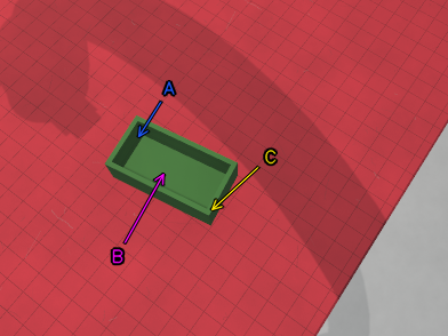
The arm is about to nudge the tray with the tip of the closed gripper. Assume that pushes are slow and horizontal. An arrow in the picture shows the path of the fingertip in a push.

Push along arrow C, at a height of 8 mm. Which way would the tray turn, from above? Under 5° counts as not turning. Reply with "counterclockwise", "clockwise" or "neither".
clockwise
